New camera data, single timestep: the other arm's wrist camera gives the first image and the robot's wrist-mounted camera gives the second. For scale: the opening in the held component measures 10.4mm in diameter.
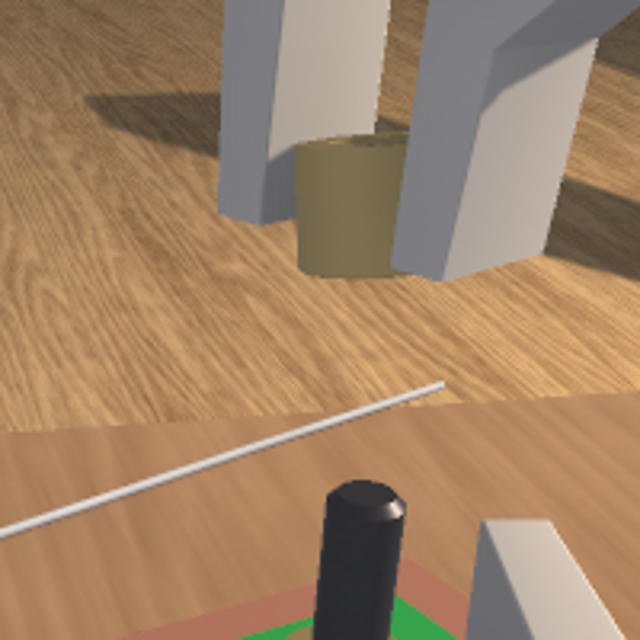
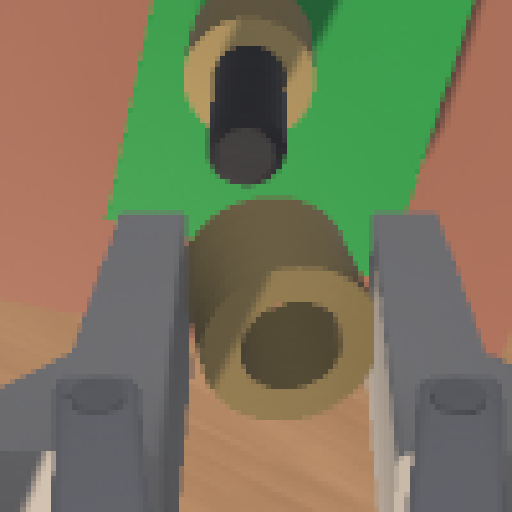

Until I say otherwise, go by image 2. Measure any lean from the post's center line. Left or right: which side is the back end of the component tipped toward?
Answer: Right
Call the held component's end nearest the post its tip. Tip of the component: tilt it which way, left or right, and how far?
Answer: 11° to the right
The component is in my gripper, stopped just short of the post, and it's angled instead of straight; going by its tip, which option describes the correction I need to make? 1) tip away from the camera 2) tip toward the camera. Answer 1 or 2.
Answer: 1
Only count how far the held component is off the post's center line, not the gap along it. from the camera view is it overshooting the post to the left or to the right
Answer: to the right
